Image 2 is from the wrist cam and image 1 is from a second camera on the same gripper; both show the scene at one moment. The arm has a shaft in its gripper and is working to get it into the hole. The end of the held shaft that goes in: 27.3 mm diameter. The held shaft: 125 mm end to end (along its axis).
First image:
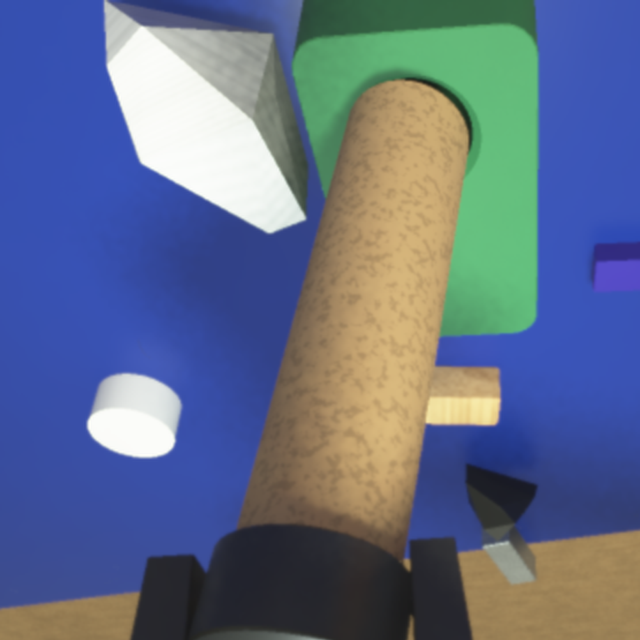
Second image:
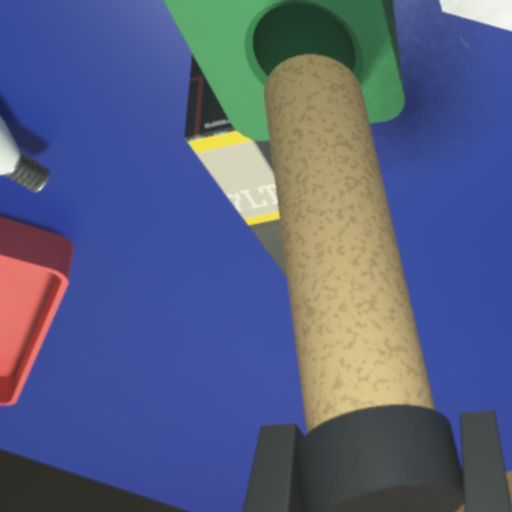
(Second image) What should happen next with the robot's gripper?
Swing the shaft's rear end 5° left, pivoting on its tip. Move the shaft 2.3 mm left and 6.3 mm to the near side. Then guide it straight in.
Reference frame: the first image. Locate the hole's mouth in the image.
(414, 139)
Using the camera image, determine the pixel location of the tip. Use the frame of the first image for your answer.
(407, 139)
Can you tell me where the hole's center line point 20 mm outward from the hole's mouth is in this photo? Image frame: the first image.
(411, 196)
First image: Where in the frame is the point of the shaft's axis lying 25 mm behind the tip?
(391, 215)
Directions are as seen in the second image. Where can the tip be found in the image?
(314, 100)
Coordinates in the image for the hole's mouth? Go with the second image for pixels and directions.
(305, 57)
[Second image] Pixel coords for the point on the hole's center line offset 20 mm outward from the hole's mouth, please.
(306, 106)
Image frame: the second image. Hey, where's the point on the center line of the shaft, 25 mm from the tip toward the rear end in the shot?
(326, 162)
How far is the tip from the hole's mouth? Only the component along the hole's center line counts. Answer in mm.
9.2 mm
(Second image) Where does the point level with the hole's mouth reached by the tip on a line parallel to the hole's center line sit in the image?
(314, 78)
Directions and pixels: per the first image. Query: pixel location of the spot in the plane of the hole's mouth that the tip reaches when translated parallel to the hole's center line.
(409, 113)
